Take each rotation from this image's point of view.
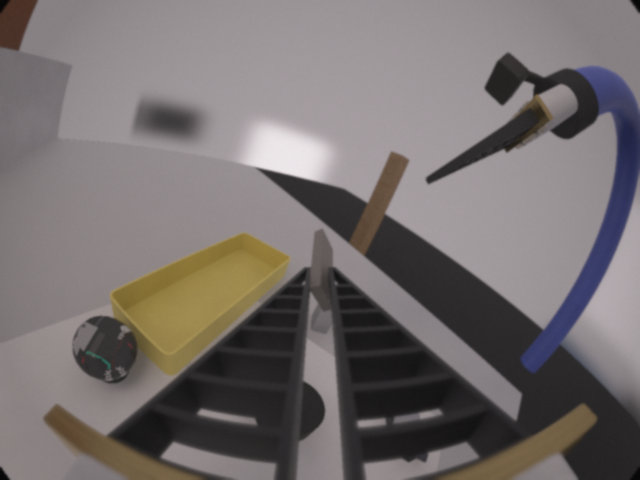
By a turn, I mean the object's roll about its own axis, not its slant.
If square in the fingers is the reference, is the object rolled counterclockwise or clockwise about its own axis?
counterclockwise

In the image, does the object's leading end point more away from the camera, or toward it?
away
